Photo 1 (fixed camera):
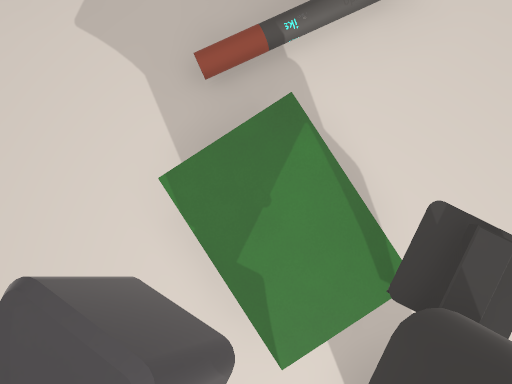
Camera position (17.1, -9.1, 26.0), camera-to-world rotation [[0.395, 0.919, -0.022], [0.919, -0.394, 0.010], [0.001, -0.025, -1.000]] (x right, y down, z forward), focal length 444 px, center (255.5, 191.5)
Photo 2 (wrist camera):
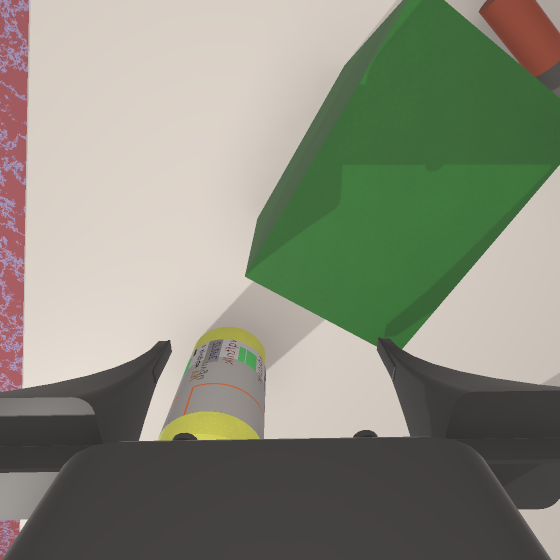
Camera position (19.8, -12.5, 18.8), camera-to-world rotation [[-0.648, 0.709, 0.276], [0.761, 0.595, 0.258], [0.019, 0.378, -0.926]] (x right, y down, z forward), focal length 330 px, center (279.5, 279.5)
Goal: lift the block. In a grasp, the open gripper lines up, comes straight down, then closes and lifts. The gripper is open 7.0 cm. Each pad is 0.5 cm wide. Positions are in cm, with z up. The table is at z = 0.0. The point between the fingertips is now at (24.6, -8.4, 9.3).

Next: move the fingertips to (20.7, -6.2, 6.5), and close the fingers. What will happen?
A finger hits the block on the way in.
